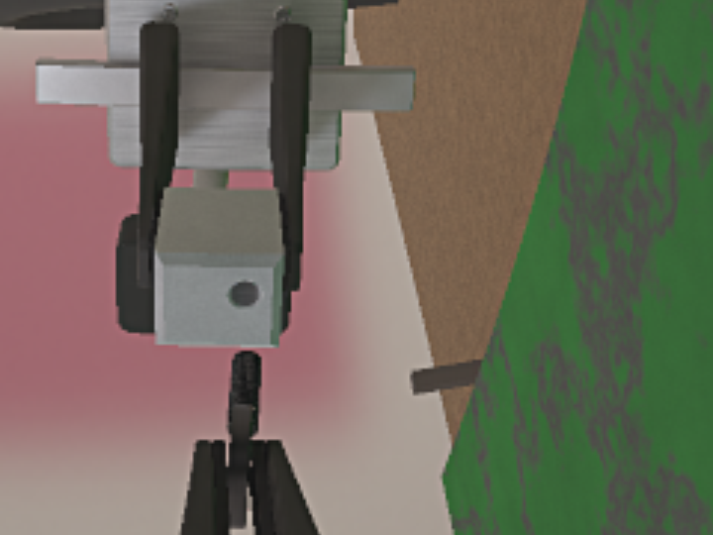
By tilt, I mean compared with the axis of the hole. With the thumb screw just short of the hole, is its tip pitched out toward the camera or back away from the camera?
Out toward the camera

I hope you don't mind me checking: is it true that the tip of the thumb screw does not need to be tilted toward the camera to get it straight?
Yes

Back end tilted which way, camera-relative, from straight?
Away from the camera.

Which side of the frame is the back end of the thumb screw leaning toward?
Left

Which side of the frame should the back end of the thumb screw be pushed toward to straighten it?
Right

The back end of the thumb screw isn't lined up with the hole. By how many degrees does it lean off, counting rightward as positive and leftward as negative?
-3°
